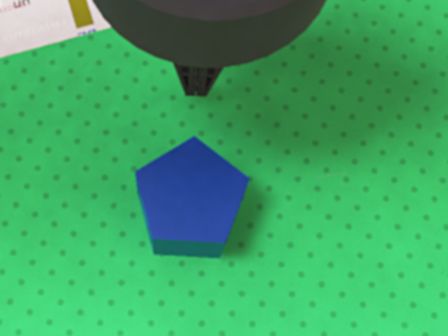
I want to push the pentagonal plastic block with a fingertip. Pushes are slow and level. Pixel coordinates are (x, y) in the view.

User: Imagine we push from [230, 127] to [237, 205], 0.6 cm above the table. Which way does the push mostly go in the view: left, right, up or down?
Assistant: down

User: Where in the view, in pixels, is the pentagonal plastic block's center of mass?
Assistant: [190, 203]

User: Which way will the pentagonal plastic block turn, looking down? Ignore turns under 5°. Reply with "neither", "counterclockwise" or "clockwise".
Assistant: clockwise
